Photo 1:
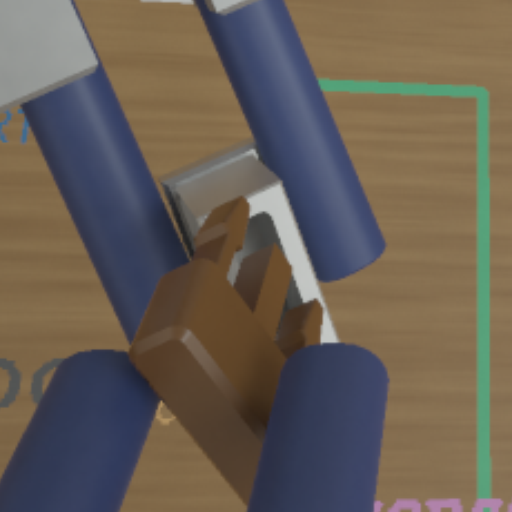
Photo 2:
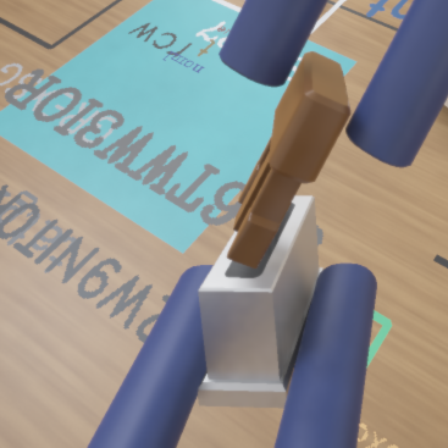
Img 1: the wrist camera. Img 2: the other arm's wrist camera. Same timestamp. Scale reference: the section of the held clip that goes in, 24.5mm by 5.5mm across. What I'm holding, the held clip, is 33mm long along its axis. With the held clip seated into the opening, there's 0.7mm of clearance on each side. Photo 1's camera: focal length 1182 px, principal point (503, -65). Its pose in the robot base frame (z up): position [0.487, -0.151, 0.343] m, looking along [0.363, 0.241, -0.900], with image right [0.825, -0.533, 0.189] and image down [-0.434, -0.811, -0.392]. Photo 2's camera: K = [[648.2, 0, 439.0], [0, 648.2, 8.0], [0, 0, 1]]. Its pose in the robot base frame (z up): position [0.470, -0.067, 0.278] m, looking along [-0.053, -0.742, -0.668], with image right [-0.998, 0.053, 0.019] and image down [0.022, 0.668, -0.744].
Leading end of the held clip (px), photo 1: (268, 261)
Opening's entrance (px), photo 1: (276, 296)
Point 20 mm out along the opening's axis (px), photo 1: (313, 344)
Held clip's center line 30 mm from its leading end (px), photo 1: (223, 413)
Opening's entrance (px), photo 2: (263, 236)
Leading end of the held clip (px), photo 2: (247, 230)
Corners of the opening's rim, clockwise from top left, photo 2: (265, 202), (297, 202), (259, 278), (222, 277)
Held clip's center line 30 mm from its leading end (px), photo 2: (321, 87)
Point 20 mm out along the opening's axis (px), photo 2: (255, 143)
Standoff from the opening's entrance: 0.0065 m
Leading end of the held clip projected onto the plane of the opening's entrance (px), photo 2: (250, 261)
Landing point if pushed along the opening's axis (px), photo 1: (257, 248)
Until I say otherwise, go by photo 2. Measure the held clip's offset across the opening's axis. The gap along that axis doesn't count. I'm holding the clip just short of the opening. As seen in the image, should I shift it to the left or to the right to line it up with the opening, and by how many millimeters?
To the right, 2.8 mm
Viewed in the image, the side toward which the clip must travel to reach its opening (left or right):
Right
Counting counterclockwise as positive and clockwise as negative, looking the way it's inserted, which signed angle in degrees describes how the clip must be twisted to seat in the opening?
-13.3°
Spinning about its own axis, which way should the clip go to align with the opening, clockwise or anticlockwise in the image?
It should go clockwise.
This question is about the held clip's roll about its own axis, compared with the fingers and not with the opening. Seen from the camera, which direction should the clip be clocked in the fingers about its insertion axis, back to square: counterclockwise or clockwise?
clockwise
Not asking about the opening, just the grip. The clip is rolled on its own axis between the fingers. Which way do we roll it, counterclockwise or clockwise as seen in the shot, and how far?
Clockwise, 26.7°
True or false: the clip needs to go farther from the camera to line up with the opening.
True
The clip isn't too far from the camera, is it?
No, it isn't.
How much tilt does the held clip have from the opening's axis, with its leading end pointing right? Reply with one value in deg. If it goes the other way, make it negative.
-29.8
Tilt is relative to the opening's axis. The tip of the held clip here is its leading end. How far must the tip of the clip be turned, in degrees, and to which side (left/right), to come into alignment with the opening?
29.8 degrees, right
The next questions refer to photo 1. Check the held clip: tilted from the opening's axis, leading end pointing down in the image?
No
